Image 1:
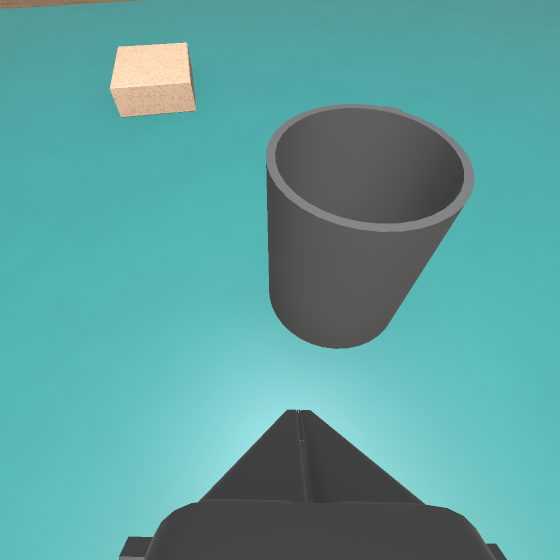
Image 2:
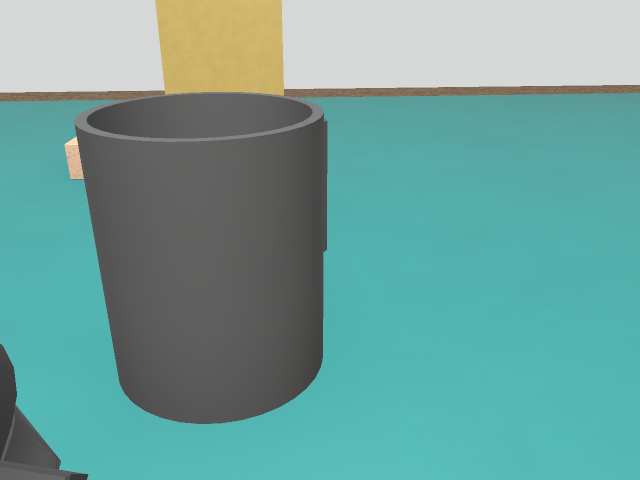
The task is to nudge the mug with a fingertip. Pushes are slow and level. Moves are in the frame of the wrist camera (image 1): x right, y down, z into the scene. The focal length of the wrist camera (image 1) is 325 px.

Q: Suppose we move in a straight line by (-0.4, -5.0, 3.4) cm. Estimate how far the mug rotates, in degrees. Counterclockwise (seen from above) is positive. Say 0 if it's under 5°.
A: -13

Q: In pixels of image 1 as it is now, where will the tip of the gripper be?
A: (286, 307)

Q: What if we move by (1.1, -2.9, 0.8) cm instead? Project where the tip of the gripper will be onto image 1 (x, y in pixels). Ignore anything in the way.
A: (320, 357)

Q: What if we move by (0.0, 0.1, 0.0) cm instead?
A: (298, 428)
